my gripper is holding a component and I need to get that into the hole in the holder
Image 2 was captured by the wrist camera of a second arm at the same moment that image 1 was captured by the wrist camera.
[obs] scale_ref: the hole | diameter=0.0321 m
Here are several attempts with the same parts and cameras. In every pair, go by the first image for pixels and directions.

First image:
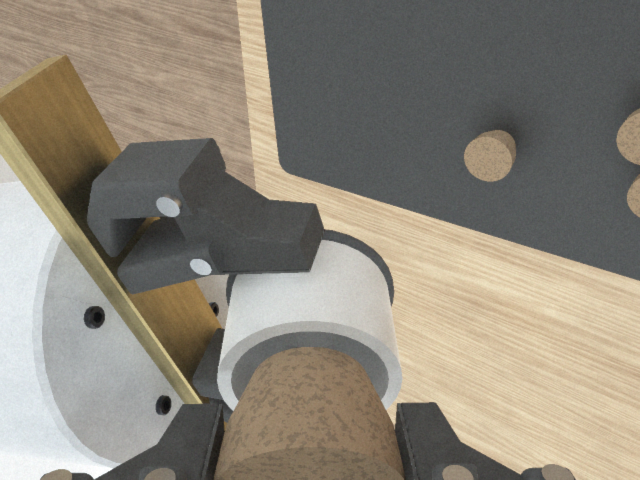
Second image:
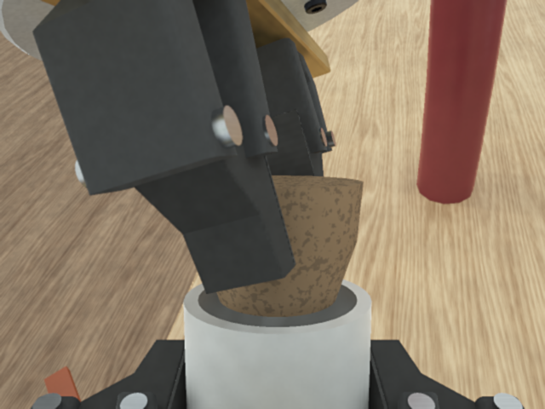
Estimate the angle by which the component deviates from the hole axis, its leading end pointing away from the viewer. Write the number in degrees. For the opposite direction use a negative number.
0
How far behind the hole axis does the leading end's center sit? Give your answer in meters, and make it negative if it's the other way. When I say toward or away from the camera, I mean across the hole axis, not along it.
0.0000
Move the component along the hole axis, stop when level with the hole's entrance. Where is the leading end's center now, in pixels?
(310, 384)

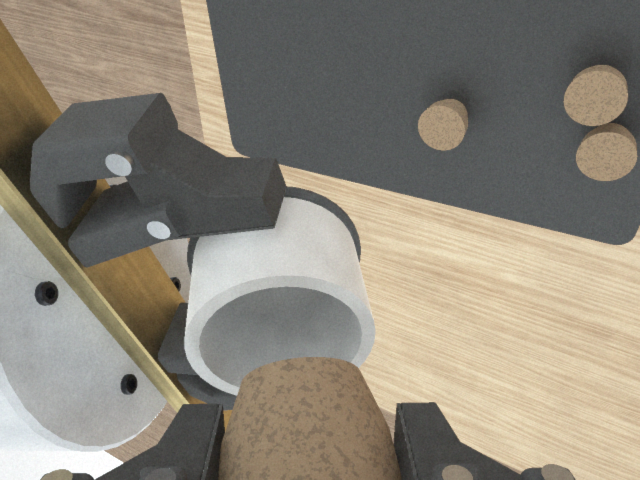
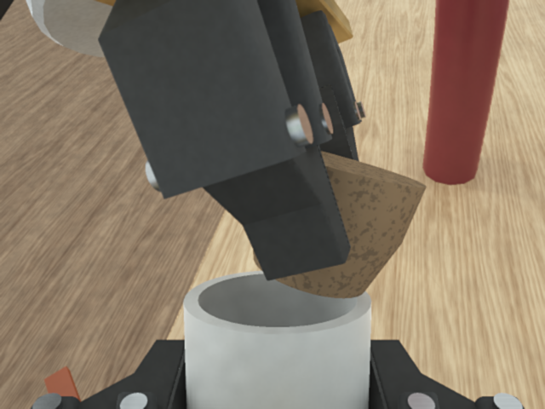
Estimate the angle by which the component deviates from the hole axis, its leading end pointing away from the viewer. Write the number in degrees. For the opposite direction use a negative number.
-15
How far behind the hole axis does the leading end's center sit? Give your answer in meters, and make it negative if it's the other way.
0.0059
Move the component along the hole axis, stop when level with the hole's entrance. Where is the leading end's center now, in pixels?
(299, 361)

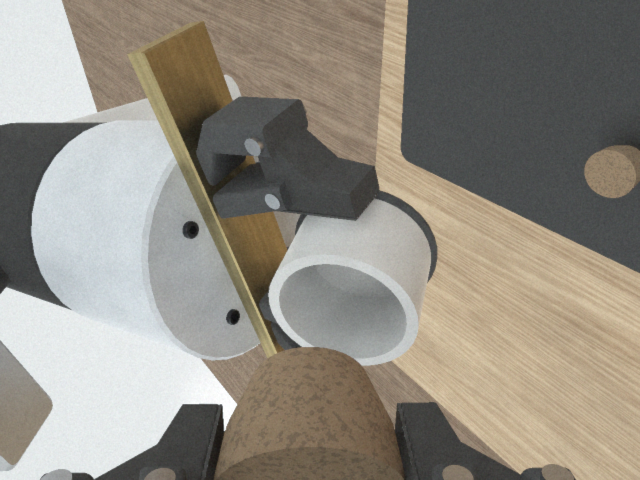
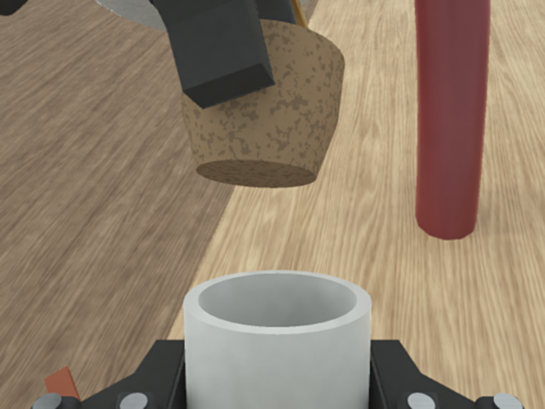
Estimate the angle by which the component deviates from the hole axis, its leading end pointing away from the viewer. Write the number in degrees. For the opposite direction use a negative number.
5
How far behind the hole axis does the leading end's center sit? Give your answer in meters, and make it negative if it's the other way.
-0.0041
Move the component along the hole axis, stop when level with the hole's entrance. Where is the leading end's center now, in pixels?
(340, 302)

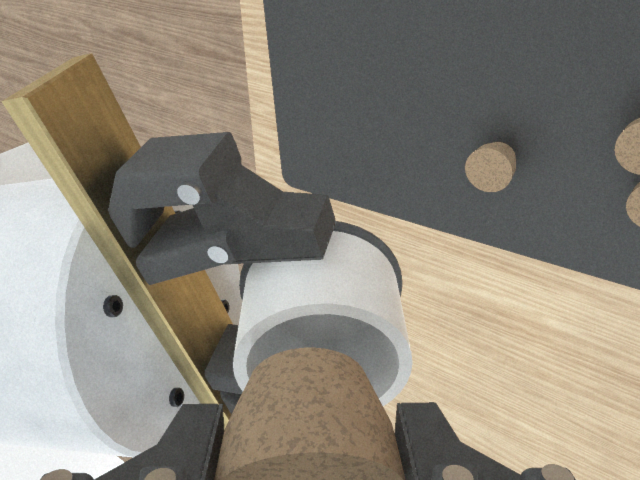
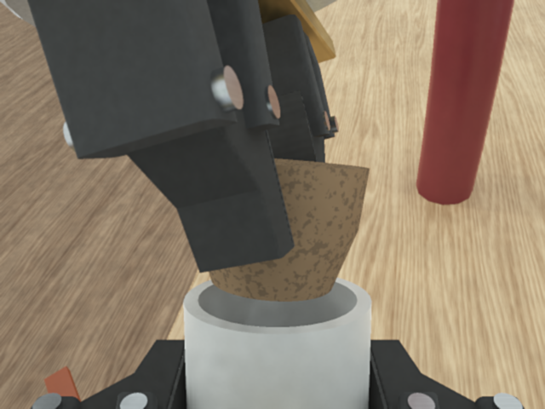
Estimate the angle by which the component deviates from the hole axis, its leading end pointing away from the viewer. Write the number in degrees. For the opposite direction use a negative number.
-4
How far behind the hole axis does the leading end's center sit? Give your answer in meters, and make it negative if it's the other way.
-0.0003
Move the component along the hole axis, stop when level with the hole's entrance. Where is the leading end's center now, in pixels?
(308, 368)

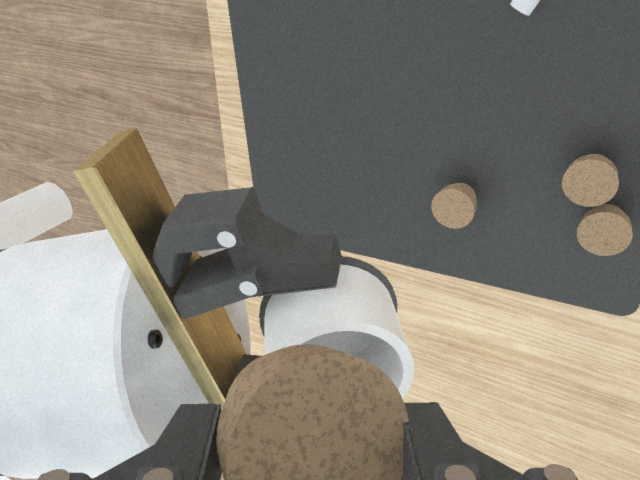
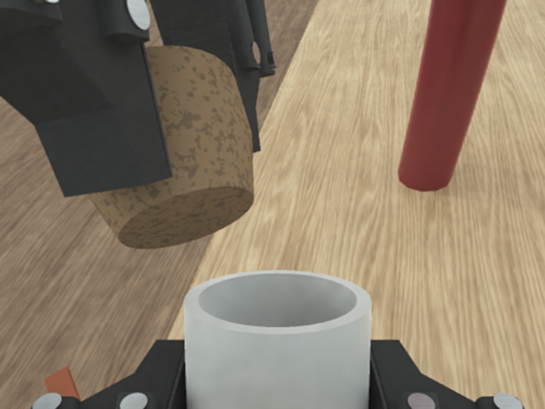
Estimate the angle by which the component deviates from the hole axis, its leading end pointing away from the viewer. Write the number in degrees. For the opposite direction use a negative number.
27
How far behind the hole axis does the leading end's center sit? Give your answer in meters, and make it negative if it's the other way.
-0.0127
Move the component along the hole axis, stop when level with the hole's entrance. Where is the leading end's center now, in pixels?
(277, 349)
